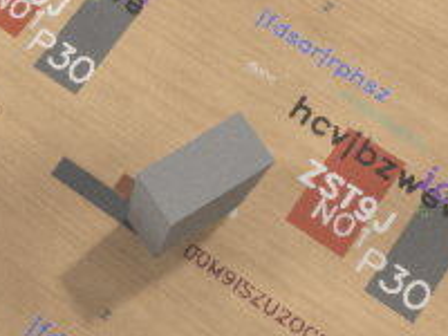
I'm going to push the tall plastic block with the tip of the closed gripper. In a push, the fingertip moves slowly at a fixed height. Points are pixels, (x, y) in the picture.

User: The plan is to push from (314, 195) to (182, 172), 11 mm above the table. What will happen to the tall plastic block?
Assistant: It slides, and turns counterclockwise by about 30° (seen from above).
